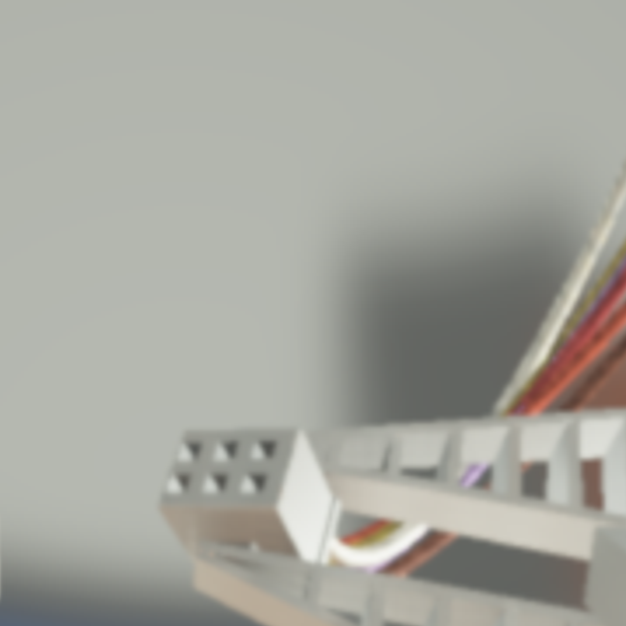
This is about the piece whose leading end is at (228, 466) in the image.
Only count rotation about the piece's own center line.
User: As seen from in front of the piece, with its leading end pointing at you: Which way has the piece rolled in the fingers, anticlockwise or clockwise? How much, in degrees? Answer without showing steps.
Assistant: clockwise, 5 degrees
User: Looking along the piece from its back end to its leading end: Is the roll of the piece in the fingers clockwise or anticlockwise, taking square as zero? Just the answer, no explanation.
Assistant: anticlockwise
